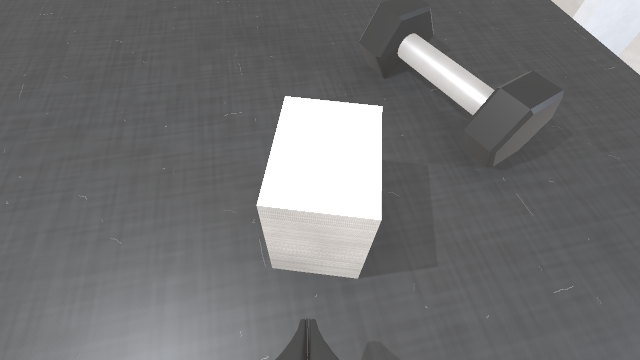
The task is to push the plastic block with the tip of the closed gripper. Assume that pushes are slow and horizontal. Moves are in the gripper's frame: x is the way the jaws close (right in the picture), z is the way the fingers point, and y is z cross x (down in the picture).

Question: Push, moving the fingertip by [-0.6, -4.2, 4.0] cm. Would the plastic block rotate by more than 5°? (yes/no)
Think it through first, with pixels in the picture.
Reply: The push goes from [307, 336] to [298, 212].
In the picture, it goes mostly up.
The center of mass is at [323, 192]. Projected to the push's height, it's at [325, 173].
The push's line passes left of the center of mass.
Pushing up, left of the center of mass, turns it clockwise.
Answer: yes

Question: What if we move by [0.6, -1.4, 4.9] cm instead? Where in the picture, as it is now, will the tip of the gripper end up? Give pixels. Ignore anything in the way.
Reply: [319, 258]

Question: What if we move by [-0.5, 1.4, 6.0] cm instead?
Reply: [300, 295]

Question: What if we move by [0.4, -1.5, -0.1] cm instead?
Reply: [317, 303]

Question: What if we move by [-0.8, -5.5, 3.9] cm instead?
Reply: [294, 187]

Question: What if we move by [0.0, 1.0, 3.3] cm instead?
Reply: [308, 314]
